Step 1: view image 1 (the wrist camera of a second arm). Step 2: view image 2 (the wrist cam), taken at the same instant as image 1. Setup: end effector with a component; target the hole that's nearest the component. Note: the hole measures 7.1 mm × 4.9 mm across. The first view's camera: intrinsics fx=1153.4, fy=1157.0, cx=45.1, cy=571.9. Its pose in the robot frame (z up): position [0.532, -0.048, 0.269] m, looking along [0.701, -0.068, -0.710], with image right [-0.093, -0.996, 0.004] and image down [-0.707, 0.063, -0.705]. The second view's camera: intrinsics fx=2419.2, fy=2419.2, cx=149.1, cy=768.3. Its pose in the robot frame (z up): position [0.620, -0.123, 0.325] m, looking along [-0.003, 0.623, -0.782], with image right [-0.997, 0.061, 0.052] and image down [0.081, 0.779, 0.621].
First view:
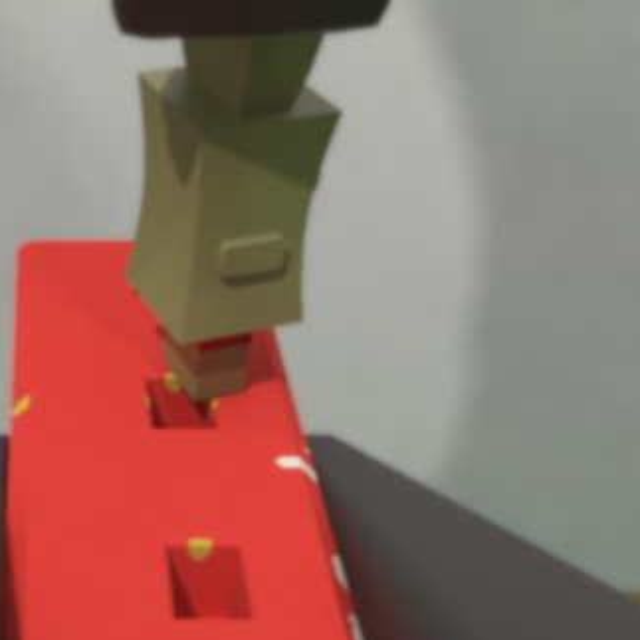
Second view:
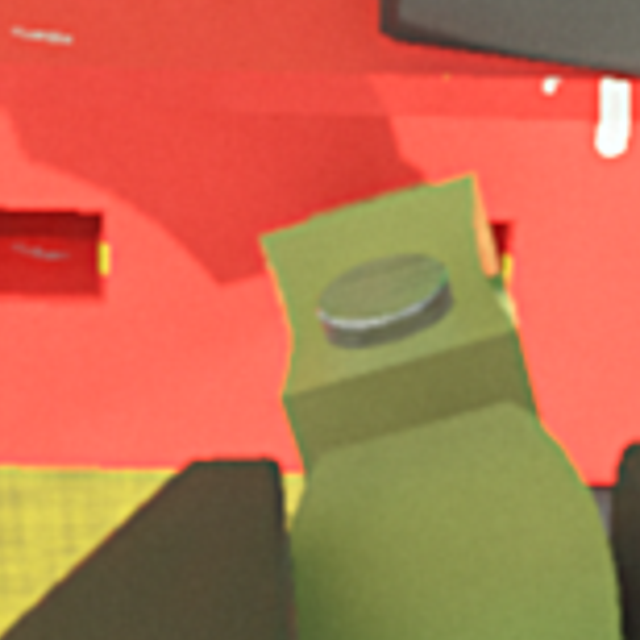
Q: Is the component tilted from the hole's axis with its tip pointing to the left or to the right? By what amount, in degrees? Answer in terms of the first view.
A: Left, 1°

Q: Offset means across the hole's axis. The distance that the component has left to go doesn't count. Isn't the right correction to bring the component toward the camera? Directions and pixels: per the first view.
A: Yes

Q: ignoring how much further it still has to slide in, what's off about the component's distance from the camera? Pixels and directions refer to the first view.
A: it's too far

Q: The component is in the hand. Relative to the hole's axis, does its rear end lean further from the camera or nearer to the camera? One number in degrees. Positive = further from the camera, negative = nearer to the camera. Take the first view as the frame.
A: -1

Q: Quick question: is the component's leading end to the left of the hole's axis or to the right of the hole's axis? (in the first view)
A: Right

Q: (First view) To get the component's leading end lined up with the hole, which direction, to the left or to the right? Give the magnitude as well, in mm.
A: Left, 1 mm

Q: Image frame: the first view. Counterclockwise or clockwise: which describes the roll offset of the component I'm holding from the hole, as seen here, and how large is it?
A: Counterclockwise, 19°.

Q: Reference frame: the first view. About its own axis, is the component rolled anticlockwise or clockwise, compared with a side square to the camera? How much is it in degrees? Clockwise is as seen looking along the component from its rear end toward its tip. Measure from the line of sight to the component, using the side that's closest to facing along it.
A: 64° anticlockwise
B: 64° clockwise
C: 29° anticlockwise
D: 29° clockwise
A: C

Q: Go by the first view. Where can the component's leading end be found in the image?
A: x=201, y=376

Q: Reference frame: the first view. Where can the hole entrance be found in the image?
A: x=181, y=400

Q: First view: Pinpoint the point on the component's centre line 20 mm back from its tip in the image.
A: x=232, y=126

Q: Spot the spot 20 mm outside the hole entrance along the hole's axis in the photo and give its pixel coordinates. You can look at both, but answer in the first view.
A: x=205, y=146

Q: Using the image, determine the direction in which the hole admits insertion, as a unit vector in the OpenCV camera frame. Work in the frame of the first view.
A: [0.00, 0.74, 0.67]

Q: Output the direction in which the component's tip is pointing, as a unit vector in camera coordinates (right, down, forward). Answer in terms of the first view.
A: [-0.01, 0.73, 0.68]

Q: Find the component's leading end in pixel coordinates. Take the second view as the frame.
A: x=378, y=232

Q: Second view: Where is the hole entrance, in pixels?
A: x=435, y=266

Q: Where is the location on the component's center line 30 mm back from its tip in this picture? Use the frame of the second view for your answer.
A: x=446, y=560

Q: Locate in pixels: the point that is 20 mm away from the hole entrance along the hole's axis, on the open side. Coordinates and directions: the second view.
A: x=477, y=475

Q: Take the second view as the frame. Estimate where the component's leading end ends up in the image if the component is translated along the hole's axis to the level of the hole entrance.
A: x=378, y=230

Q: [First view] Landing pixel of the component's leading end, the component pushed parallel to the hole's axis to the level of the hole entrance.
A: x=201, y=379
